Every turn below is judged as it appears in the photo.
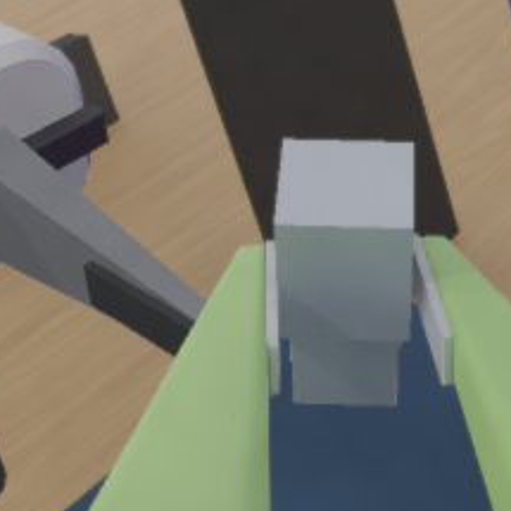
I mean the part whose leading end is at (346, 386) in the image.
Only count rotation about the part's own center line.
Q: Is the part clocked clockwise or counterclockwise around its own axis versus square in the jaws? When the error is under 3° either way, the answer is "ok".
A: Clockwise
